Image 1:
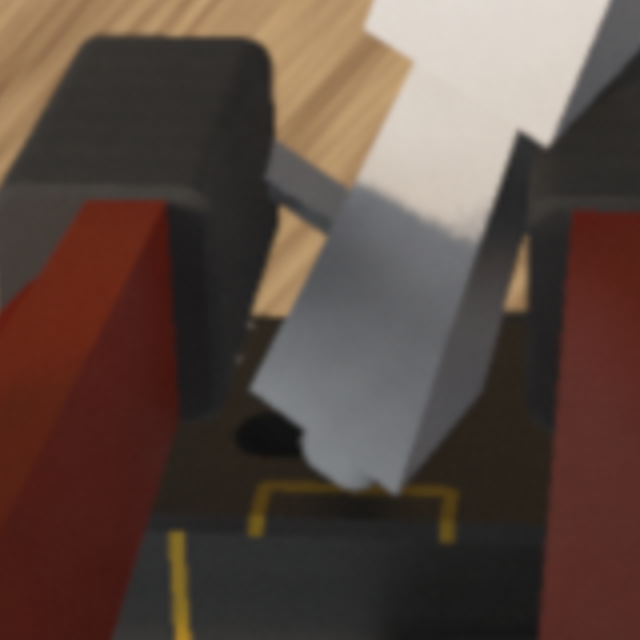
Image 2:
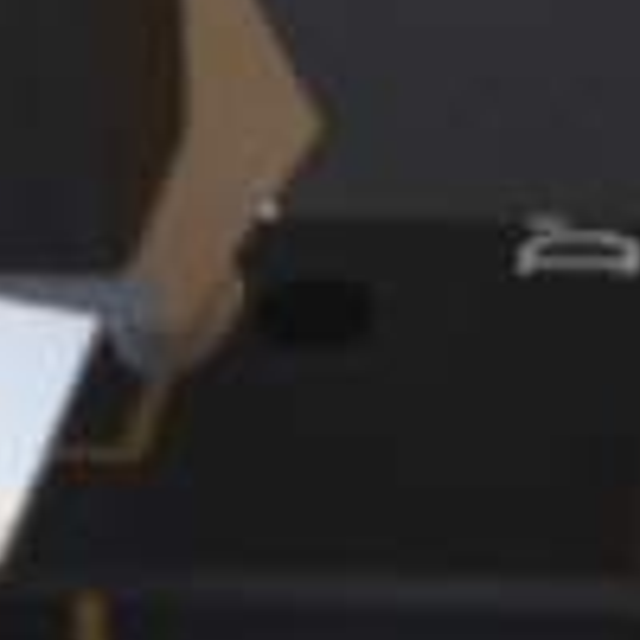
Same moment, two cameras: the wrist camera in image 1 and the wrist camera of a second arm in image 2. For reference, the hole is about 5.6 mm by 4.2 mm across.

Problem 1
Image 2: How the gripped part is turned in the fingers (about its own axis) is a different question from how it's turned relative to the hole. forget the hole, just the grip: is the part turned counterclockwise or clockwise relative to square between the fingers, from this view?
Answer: clockwise

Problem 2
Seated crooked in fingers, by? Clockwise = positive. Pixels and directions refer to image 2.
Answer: +26°

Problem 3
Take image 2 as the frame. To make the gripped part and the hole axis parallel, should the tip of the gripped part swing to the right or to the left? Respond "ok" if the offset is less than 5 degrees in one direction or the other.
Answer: left

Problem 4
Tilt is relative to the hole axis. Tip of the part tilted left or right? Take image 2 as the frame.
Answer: Right

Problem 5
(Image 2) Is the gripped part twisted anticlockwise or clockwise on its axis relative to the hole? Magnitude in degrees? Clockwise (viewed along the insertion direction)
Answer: clockwise, 24 degrees

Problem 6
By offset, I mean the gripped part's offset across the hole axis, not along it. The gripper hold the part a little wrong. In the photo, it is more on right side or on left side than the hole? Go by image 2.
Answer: Left side

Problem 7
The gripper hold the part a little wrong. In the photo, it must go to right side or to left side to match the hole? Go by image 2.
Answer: Right side

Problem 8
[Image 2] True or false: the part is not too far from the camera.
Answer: True

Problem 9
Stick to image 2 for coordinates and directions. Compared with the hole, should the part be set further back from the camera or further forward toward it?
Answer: Further back

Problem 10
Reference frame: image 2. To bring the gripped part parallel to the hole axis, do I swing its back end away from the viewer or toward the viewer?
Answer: away

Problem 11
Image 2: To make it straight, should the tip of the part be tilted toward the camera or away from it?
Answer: The tip should be tilted 17° toward the camera.

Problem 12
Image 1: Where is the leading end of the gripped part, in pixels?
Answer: x=342, y=455

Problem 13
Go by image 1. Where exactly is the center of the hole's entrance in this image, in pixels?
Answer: x=282, y=434

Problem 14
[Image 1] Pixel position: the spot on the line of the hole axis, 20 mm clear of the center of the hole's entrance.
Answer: x=268, y=123

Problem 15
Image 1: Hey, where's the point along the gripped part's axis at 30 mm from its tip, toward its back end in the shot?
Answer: x=498, y=56

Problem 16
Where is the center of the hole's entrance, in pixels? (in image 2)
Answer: x=314, y=313

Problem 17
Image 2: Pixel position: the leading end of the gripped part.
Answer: x=183, y=323

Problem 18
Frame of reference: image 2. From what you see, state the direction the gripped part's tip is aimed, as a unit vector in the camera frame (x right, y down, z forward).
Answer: [0.24, 0.77, 0.59]

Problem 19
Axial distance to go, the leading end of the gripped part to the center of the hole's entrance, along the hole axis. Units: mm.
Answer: 1.6 mm

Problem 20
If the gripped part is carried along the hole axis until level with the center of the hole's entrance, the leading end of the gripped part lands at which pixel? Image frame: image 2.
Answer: x=185, y=365

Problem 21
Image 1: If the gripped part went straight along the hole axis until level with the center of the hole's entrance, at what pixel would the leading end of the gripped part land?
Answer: x=343, y=480

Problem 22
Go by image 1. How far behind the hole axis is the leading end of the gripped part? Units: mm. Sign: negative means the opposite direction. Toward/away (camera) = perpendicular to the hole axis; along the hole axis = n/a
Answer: -4.6
